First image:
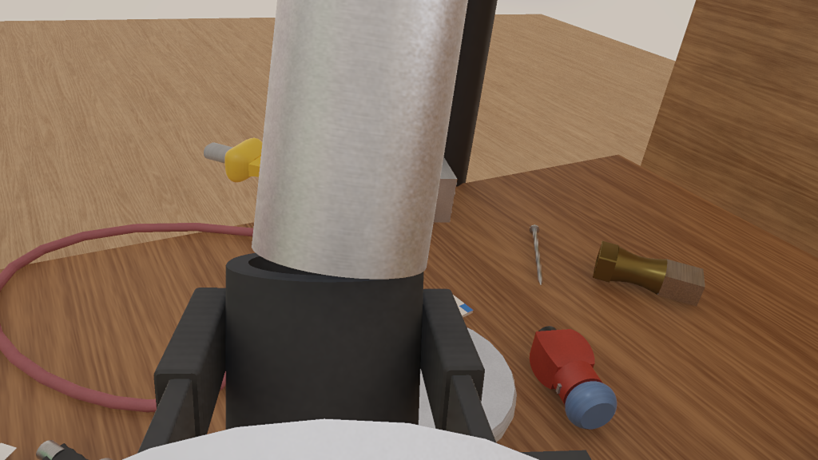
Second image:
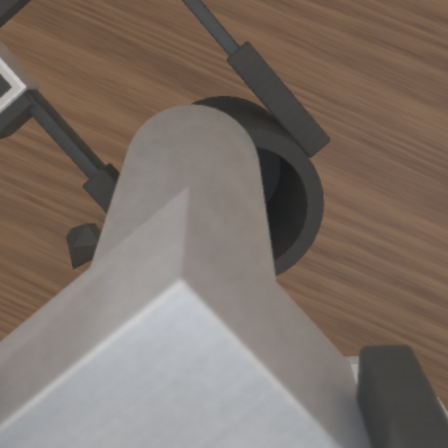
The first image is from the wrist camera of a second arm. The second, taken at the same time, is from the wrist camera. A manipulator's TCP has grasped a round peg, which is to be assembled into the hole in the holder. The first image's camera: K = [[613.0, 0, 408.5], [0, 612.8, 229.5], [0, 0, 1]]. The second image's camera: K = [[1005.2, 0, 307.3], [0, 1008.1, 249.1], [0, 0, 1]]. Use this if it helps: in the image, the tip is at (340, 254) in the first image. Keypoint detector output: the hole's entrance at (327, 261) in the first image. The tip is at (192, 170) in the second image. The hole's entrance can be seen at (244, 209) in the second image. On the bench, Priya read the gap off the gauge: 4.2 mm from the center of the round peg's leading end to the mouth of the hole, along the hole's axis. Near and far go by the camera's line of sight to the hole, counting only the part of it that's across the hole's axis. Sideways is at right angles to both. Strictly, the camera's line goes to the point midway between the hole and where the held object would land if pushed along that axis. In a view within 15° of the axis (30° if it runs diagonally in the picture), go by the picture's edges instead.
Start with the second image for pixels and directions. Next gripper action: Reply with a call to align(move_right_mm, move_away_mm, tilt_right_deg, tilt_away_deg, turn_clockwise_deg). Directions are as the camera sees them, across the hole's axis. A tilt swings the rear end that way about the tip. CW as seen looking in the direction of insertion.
align(7.2, 15.7, 7, 3, 0)
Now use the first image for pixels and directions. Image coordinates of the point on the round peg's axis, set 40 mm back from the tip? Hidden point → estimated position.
(370, 24)
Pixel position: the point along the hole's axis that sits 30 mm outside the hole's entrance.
(329, 115)
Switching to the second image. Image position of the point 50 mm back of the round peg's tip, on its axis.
(186, 244)
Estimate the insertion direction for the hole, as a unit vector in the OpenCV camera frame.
[-0.22, -0.34, 0.91]
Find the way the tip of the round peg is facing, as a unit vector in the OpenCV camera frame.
[-0.08, -0.35, 0.93]
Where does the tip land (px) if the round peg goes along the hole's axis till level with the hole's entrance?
(190, 165)
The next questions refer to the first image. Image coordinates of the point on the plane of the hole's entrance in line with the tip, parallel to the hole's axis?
(340, 276)
